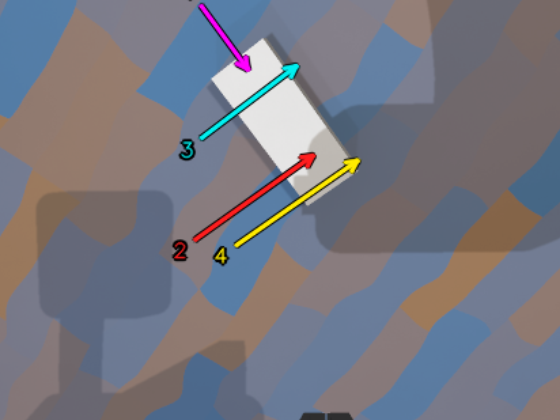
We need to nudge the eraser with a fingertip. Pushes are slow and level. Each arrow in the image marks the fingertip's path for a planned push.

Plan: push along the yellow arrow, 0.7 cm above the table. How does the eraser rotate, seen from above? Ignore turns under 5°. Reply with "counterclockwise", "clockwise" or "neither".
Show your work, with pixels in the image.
The push goes from [236, 245] to [357, 160].
In the image, it goes mostly right.
The center of mass is at [287, 123].
The push's line passes below the center of mass.
Pushing right, below the center of mass, turns it counterclockwise.
Answer: counterclockwise
